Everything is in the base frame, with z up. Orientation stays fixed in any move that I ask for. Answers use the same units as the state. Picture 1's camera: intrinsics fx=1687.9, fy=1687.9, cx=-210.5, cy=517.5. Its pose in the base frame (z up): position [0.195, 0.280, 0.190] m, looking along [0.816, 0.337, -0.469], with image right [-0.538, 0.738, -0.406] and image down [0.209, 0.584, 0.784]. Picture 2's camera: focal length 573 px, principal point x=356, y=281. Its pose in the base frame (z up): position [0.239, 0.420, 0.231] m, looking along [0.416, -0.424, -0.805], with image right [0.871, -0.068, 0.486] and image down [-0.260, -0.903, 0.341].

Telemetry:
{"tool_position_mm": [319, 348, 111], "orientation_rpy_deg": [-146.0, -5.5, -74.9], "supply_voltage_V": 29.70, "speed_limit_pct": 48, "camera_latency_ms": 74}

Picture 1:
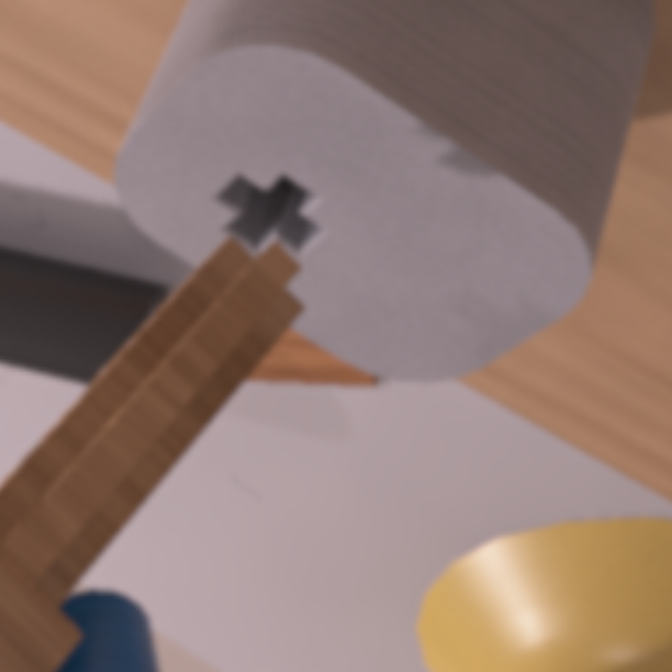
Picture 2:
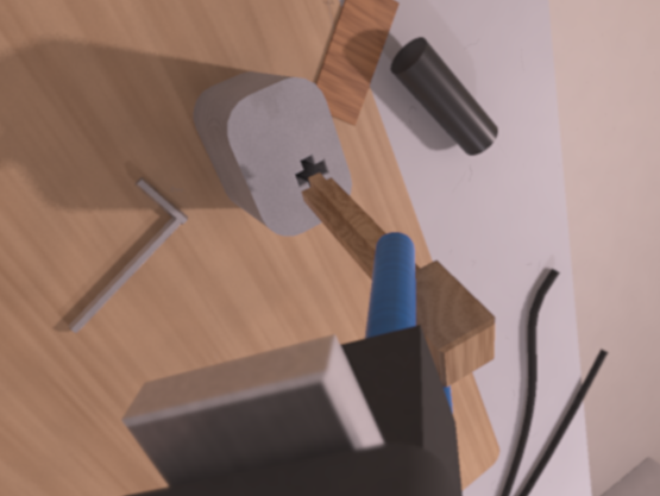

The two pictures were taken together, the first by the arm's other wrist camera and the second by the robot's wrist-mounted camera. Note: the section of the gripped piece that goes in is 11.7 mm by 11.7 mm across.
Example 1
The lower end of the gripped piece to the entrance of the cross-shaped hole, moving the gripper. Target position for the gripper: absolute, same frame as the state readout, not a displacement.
[324, 350, 97]
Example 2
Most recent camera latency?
74 ms
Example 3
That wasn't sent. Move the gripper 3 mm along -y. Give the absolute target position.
[319, 345, 111]
